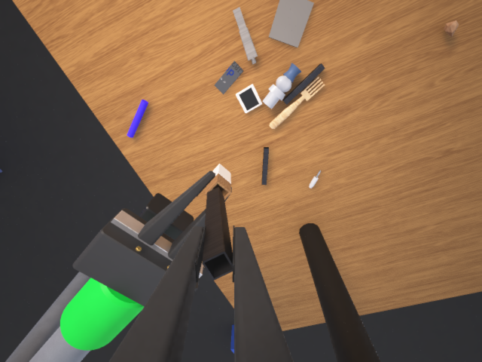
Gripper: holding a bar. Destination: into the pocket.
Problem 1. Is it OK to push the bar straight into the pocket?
Not yet. Tilt the bar's rear end 3 deg left and 4 deg farther from the camera, pivoting on its leading end. Twist it 23 deg counterclockwise, as seen from its rear end. Shift the bar 2 mm right and 3 mm farther from the camera. Then slide it straight in.

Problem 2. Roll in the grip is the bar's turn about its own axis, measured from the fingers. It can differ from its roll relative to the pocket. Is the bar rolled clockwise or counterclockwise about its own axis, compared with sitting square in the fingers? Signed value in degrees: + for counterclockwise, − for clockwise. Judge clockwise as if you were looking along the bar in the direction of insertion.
27

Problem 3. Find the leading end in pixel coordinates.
[215, 195]

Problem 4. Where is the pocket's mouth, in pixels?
[218, 193]

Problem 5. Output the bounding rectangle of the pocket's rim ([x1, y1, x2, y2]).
[208, 184, 228, 202]

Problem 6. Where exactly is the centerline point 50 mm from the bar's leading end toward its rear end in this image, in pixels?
[217, 227]

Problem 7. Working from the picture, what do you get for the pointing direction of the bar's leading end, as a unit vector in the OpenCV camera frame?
[-0.13, -0.28, 0.95]

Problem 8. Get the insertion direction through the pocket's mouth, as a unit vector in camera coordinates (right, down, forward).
[-0.07, -0.34, 0.94]

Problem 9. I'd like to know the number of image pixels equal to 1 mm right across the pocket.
1.2

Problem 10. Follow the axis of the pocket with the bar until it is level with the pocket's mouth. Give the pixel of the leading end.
[216, 189]
